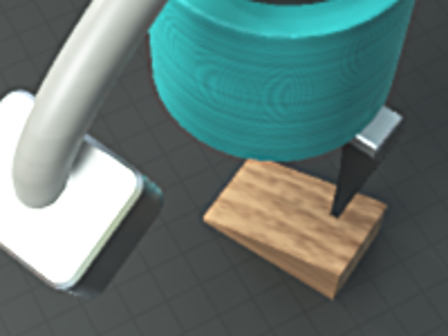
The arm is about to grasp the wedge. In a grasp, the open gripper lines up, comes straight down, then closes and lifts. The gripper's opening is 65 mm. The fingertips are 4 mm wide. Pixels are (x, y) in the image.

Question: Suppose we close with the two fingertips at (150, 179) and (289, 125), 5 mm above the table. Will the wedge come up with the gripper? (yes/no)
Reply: no
